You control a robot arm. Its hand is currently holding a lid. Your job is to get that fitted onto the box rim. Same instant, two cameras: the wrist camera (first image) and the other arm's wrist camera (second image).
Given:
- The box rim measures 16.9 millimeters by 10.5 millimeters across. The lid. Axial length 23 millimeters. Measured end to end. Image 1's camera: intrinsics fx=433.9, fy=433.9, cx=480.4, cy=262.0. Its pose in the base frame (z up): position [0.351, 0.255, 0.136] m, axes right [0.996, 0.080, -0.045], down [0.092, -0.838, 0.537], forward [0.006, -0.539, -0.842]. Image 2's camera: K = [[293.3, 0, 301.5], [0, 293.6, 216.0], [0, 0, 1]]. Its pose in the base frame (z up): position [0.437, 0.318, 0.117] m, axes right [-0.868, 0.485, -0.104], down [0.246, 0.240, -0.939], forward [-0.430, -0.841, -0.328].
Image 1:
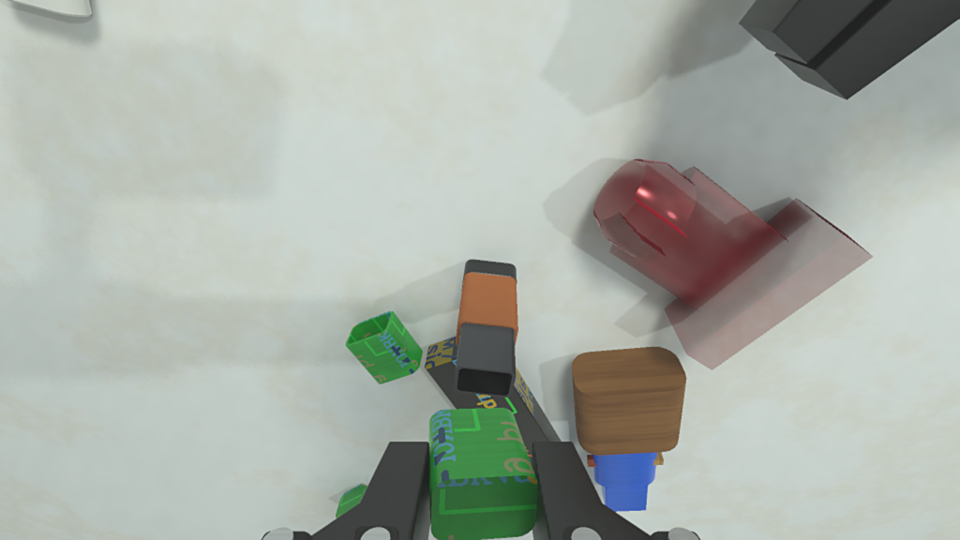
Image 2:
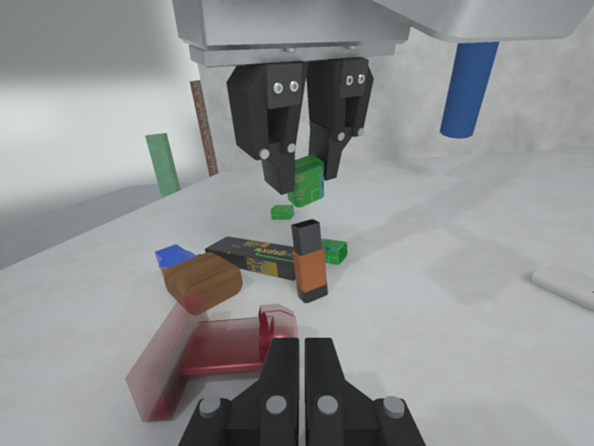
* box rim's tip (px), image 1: [484, 382]
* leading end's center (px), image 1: [471, 434]
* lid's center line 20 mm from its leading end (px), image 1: [482, 495]
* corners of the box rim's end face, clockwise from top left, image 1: [455, 365], [516, 372], [511, 398], [452, 391]
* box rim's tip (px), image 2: [305, 223]
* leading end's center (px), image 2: [306, 197]
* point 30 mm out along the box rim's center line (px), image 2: [300, 177]
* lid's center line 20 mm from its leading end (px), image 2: [303, 169]
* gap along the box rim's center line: 17.2 mm
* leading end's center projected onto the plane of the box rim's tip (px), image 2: [308, 222]
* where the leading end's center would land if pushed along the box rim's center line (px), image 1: [475, 381]
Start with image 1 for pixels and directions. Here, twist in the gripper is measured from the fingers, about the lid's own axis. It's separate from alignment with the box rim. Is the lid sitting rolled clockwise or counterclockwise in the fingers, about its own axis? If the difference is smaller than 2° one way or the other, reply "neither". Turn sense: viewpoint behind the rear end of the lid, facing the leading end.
clockwise
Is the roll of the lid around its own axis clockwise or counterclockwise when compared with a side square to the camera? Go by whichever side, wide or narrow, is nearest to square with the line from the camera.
clockwise
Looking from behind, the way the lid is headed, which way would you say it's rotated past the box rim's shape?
Counterclockwise.
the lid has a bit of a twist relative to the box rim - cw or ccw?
ccw
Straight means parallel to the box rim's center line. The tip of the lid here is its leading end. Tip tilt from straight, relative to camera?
19° away from the camera.
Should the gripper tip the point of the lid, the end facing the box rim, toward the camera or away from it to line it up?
Toward the camera
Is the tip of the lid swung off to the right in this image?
No.
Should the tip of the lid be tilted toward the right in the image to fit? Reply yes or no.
yes
